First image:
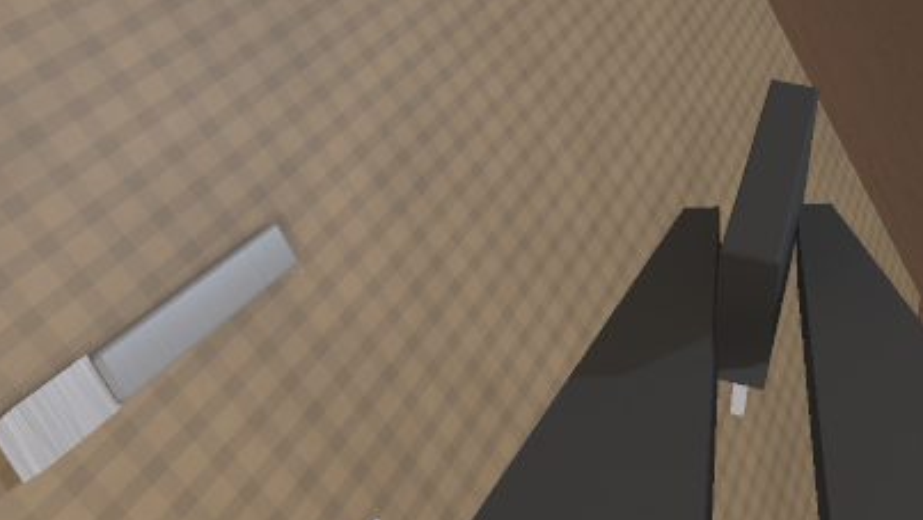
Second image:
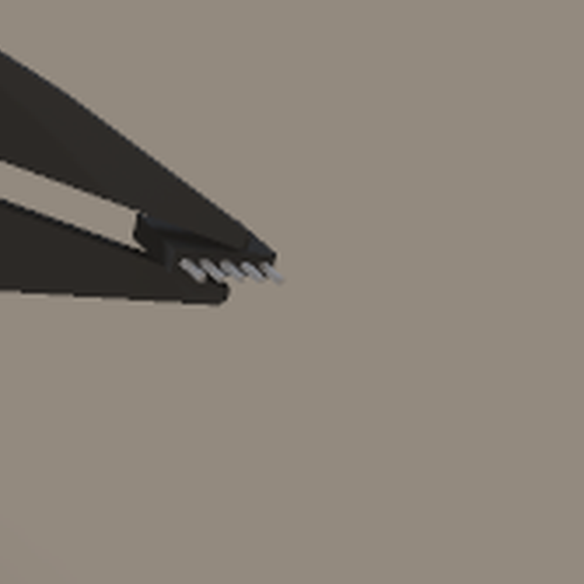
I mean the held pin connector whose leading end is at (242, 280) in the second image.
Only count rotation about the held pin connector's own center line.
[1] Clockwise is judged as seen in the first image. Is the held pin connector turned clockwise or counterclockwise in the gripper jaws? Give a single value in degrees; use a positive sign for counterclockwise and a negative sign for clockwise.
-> -13.1

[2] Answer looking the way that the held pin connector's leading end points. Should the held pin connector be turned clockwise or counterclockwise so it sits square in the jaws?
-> counterclockwise
